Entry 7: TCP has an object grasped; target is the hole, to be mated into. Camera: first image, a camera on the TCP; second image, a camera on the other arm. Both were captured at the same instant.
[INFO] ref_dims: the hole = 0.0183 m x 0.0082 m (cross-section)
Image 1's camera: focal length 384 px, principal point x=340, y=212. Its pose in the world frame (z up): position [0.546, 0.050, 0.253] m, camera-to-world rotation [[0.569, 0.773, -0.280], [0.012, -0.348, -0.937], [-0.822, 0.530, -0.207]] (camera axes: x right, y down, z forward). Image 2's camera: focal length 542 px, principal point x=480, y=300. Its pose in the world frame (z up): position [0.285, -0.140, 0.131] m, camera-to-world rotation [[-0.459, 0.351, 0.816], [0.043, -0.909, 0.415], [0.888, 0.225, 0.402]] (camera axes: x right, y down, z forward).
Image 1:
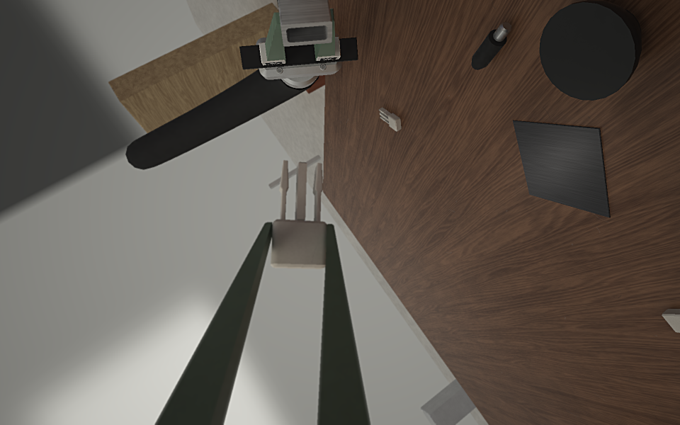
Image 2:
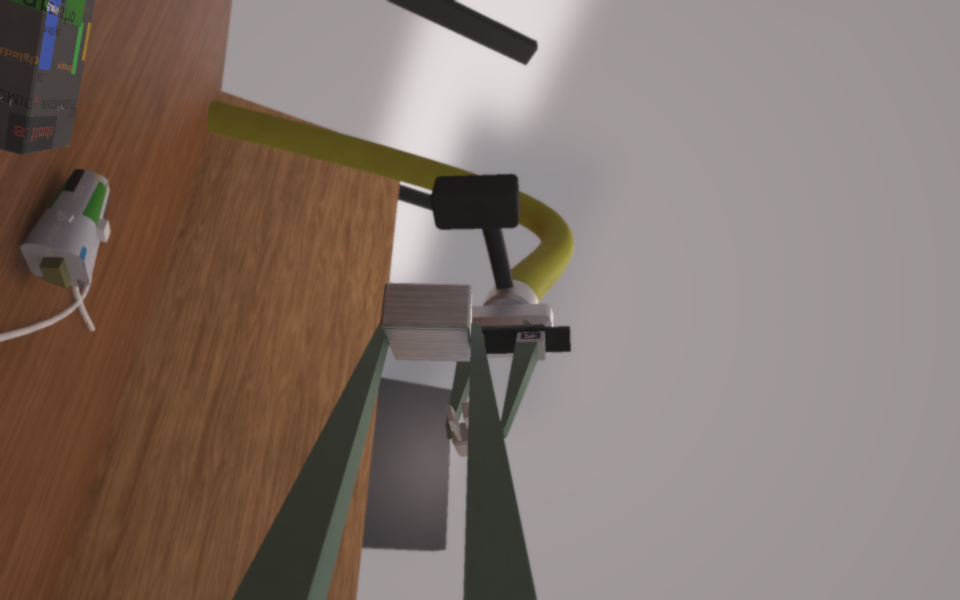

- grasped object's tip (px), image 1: x=301, y=164
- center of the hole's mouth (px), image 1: x=307, y=34
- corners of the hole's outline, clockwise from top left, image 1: x=285, y=28, x=327, y=25, x=327, y=39, x=287, y=42
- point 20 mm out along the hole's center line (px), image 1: x=312, y=70
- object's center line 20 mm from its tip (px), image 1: x=300, y=212
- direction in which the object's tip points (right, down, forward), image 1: [0.01, -0.98, 0.21]
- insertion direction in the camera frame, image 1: [-0.13, -0.93, 0.34]
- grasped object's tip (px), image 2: x=466, y=409
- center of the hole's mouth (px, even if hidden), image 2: x=433, y=341
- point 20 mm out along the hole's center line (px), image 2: x=438, y=361
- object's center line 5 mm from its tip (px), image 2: x=468, y=414
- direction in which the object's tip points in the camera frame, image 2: [-0.13, -0.54, -0.83]
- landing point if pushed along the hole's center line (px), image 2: x=462, y=361
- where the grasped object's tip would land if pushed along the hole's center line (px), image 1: x=288, y=46
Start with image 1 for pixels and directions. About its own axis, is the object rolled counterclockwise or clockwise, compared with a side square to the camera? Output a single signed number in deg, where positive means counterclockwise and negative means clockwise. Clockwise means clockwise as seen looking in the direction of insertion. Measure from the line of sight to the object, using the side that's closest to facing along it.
-6
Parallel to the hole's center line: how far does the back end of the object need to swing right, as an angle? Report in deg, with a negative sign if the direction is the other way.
8
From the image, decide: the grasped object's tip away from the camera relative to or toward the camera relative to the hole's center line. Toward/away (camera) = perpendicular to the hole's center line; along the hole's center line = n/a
away
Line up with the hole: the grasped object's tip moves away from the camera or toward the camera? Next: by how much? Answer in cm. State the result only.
0.60 cm toward
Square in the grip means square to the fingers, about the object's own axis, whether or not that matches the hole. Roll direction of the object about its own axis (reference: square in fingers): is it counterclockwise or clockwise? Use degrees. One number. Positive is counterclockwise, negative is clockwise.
-11
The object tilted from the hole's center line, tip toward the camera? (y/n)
yes
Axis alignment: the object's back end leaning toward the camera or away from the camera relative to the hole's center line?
away
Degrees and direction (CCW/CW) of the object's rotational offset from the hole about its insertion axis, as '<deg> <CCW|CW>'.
10 CW
